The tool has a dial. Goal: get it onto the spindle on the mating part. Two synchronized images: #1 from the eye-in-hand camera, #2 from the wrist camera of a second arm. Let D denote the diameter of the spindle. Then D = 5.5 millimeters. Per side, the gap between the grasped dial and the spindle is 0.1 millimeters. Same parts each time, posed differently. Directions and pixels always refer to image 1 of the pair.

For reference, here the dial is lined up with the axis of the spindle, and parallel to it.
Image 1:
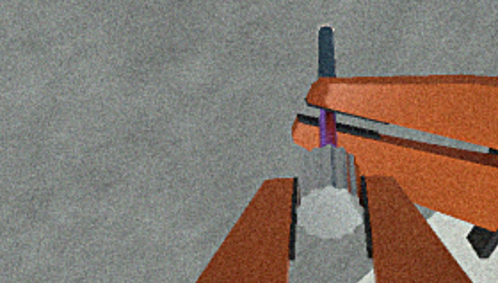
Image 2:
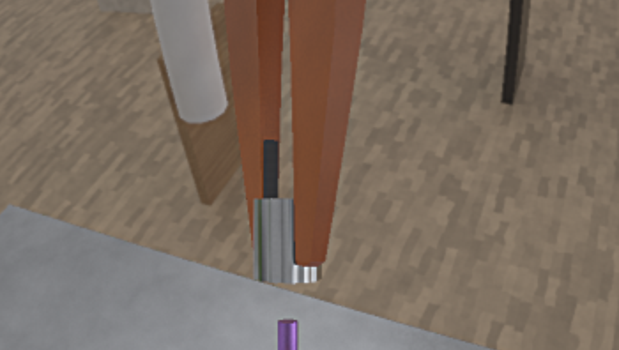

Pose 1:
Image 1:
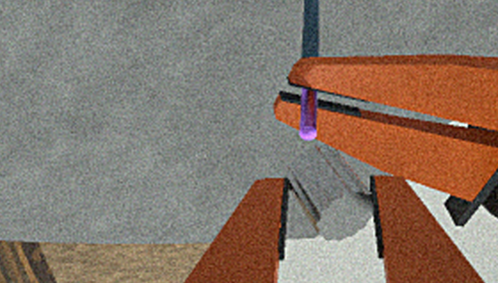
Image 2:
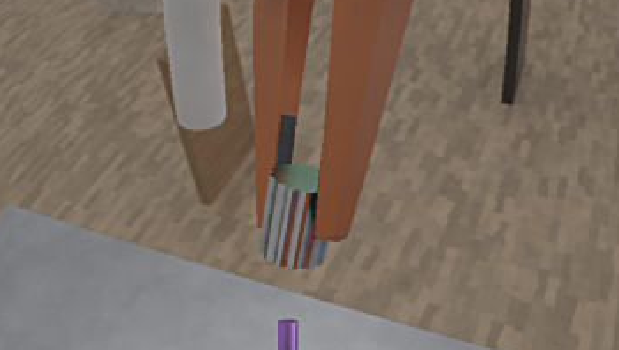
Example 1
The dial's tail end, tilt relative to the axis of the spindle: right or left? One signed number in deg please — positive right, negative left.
25

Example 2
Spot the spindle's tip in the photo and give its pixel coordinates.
(308, 133)
